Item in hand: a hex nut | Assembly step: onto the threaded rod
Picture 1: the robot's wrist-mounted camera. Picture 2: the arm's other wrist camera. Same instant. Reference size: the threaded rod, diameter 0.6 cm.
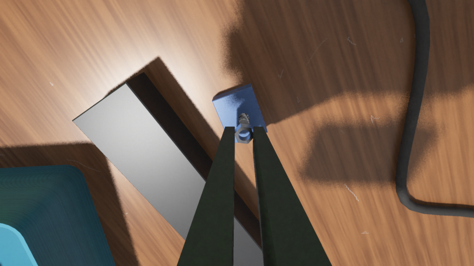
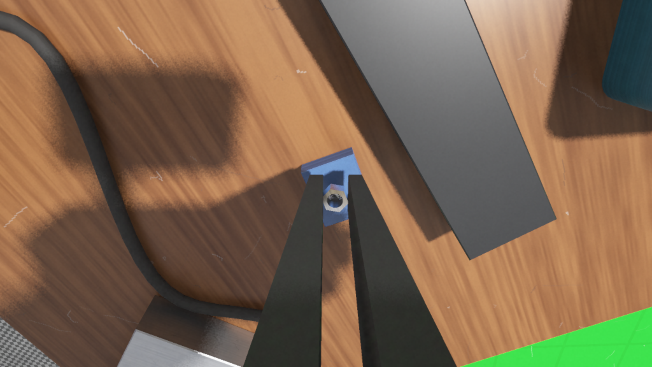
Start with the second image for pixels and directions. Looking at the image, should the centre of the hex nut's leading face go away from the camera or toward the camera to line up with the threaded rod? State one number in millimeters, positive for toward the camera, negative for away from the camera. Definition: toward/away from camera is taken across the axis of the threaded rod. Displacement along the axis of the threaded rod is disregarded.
-4
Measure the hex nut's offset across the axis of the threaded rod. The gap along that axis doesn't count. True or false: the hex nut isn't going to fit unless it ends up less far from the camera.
False
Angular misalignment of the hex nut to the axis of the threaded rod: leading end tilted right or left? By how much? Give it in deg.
right, 4°
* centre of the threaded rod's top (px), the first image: (244, 123)
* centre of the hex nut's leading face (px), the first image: (243, 131)
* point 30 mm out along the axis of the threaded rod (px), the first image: (244, 148)
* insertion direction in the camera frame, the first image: [0.01, -0.40, 0.92]
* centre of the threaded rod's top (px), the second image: (334, 203)
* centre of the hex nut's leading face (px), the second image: (335, 194)
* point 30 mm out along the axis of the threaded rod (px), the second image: (338, 246)
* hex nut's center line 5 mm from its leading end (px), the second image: (335, 200)
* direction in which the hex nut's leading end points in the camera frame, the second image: [0.05, -0.44, 0.90]
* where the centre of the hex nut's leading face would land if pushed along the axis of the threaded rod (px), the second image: (335, 194)
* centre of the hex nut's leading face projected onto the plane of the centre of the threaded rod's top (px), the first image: (243, 131)
